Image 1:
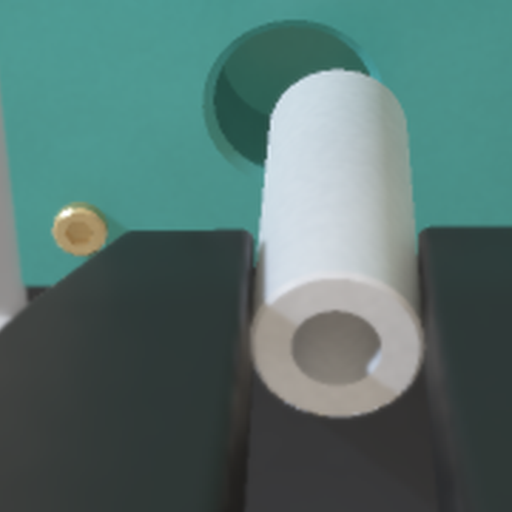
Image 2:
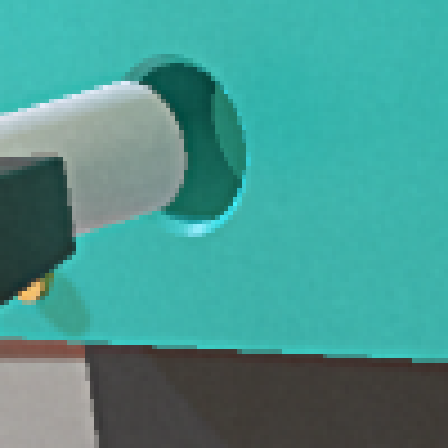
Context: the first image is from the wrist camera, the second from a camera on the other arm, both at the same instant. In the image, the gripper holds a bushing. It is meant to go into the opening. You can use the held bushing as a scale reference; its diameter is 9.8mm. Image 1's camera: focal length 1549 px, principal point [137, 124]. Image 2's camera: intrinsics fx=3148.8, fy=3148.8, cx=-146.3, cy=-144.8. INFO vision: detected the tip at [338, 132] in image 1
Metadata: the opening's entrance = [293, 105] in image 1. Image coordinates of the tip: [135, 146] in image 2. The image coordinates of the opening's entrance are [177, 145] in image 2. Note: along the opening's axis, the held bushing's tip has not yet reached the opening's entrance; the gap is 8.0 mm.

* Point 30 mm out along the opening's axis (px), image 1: [286, 304]
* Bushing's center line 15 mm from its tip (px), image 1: [337, 238]
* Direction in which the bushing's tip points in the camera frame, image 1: [0.12, -0.44, 0.89]
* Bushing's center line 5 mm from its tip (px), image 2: [88, 160]
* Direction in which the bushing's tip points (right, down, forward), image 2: [0.74, -0.15, 0.66]
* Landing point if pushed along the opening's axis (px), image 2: [207, 128]
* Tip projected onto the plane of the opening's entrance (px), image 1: [336, 89]
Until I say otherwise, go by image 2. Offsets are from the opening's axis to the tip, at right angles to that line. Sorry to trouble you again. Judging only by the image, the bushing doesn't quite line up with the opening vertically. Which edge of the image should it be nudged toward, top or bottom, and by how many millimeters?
Bottom, 0.7 mm
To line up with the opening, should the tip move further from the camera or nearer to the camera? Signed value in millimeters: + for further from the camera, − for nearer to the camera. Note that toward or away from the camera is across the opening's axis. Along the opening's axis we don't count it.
3.5
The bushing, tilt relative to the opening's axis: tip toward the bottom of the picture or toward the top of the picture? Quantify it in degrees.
2° up
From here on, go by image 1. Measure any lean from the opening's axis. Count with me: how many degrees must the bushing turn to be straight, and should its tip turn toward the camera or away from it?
2 degrees, away from the camera.
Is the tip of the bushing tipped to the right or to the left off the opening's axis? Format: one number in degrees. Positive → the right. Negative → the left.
1
